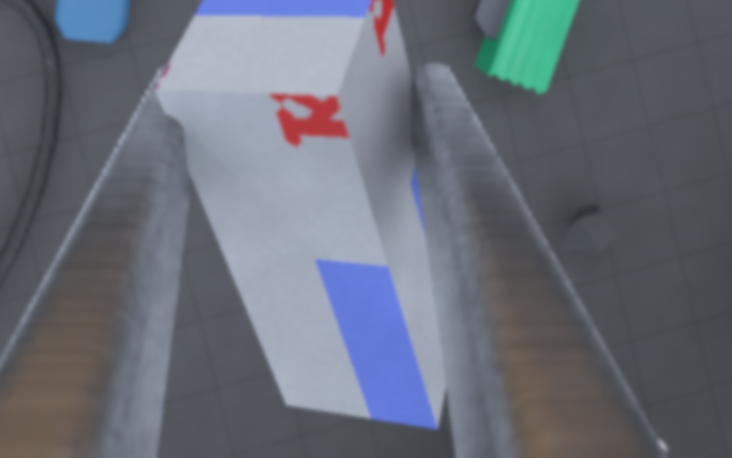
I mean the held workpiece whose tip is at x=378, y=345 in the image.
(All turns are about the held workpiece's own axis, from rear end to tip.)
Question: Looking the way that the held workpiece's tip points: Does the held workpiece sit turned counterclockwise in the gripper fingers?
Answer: No

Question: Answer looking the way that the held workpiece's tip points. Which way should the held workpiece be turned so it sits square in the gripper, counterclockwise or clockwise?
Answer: Counterclockwise

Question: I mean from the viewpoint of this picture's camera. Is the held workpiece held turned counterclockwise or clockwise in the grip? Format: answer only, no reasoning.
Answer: Clockwise

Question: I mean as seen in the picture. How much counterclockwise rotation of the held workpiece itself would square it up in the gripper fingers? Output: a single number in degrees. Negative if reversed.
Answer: 17
